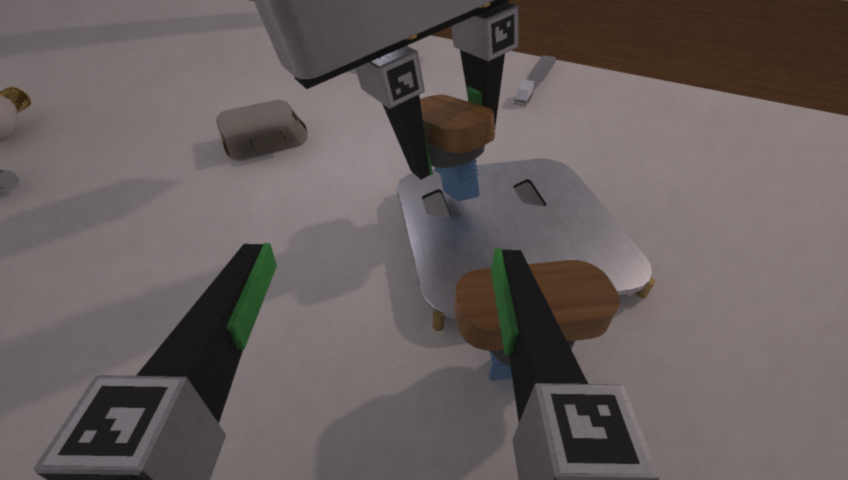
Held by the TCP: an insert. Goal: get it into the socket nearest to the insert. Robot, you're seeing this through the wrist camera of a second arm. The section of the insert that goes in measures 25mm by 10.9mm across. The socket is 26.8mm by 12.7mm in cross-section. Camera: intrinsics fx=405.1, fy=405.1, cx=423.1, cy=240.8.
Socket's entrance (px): (435, 203)
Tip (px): (458, 192)
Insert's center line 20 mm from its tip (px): (453, 159)
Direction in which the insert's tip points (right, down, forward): [0.19, 0.78, 0.60]
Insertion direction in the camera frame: [0.00, 0.73, 0.68]
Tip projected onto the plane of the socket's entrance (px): (458, 201)
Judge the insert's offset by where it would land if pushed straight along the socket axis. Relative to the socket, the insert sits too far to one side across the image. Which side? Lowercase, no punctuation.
right
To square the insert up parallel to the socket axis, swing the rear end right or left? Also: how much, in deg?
11 degrees right
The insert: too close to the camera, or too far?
Too far
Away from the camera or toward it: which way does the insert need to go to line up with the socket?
toward
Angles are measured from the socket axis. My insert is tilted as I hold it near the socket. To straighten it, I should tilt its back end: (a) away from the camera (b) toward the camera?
b
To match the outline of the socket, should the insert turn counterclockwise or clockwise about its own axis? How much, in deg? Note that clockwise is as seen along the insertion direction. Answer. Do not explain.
22 degrees clockwise
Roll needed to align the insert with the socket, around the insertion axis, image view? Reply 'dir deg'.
cw 22
